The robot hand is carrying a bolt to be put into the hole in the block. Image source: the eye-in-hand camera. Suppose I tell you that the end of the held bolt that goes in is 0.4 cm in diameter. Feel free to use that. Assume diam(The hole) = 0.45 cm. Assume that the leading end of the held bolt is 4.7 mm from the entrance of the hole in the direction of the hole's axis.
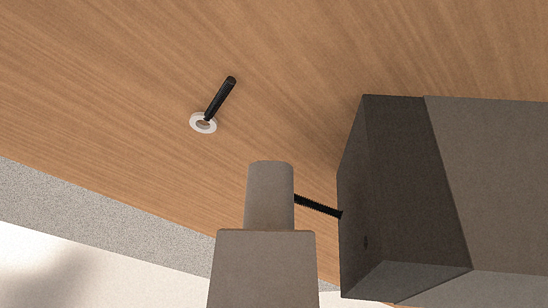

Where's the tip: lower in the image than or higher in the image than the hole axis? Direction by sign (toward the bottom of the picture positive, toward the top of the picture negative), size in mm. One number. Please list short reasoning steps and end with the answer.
Tip at (341, 215), hole at (365, 242)
Gap along the axis ≈ 4.7 mm
Pushed straight in, it lands at (354, 216)
Its miss has a component of 24.6 px toward the top of the picture
Scale that way ≈ 3.05 px/mm
Offset = 24.6 / 3.05 = 8.1 mm
=> -8.1

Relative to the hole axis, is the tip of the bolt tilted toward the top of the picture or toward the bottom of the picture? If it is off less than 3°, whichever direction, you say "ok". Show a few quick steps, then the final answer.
Tip at (341, 215)
10 mm back along its center line: (315, 206)
If it were straight, that would be at (314, 213)
The difference has a component of 7.6 px toward the top of the picture
At about 2.73 px/mm, that's 7.6 / 2.73 = 2.8 mm
Its rear end leans asin(2.8 / 10) = 16° that way, so its tip points toward the bottom of the picture
=> down

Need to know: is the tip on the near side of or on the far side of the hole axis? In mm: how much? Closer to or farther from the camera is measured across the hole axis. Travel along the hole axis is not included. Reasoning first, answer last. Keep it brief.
Tip at (341, 215), hole at (365, 242)
Gap along the axis ≈ 4.7 mm
Pushed straight in, it lands at (354, 216)
Its miss has a component of 11.1 px to the far side
Scale that way ≈ 0.73 px/mm
Offset = 11.1 / 0.73 = 15.2 mm
=> far side, 15.2 mm

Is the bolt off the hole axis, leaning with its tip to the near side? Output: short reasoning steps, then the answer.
If it were straight, the bolt would be seen about 80° from end-on
It's seen about 88° from end-on
Its rear end leans 88 - 80 = 8° to the far side, so its tip points to the near side
=> yes

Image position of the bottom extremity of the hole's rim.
(365, 249)

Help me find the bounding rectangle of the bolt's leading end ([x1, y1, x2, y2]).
[340, 210, 343, 220]

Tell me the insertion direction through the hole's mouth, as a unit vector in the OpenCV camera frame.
[1.00, 0.07, -0.06]

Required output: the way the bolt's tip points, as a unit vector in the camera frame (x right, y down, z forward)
[0.92, 0.31, -0.24]

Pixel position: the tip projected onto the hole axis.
(350, 241)
